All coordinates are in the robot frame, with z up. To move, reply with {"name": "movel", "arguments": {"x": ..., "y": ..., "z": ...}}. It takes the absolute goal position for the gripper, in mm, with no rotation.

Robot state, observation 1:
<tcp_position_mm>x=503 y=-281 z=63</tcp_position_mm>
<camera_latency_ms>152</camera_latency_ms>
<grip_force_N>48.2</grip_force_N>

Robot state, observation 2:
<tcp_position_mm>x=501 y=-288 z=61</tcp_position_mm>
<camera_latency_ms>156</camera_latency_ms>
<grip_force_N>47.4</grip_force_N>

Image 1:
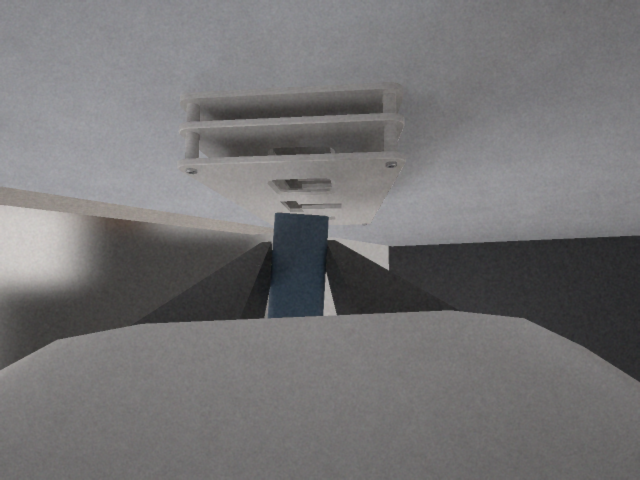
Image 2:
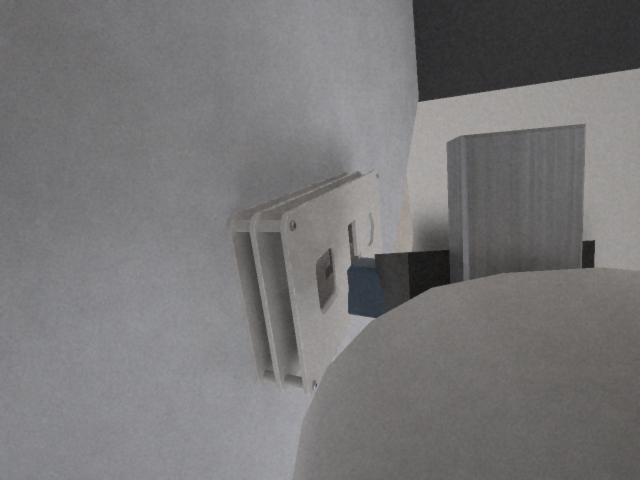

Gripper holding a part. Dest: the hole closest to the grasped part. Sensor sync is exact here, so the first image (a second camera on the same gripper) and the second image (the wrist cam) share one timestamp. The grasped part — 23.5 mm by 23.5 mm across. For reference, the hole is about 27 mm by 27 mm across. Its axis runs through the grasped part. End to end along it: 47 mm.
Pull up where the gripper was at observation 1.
x=503 y=-281 z=63
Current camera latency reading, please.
156 ms
